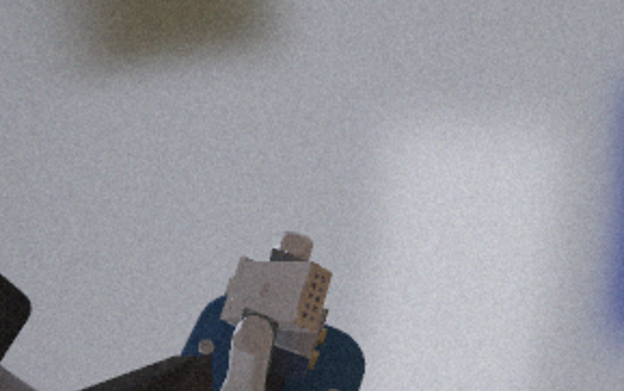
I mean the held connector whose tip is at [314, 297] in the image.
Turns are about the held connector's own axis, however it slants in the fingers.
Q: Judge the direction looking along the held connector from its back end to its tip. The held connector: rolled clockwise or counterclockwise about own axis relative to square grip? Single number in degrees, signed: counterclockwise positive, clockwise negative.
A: -18
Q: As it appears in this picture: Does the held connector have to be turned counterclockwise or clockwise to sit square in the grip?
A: clockwise
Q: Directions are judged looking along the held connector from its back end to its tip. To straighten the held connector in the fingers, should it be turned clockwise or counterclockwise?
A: counterclockwise
